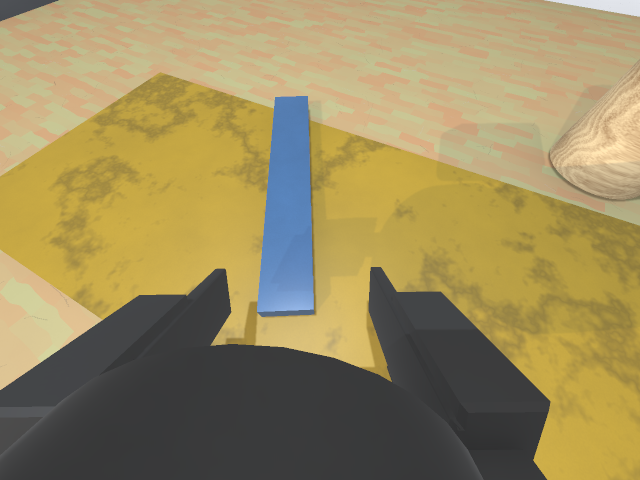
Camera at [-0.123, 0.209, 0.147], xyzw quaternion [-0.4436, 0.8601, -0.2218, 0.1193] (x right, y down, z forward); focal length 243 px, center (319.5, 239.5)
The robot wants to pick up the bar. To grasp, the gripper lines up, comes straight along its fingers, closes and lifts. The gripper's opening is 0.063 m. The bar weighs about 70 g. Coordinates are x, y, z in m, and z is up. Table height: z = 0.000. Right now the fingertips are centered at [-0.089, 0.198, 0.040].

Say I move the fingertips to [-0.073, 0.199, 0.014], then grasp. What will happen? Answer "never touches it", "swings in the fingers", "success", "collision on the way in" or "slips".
success

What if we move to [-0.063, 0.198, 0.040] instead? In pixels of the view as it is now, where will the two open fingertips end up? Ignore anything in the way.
[206, 248] and [333, 246]

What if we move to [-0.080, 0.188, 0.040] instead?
[241, 262] and [372, 261]
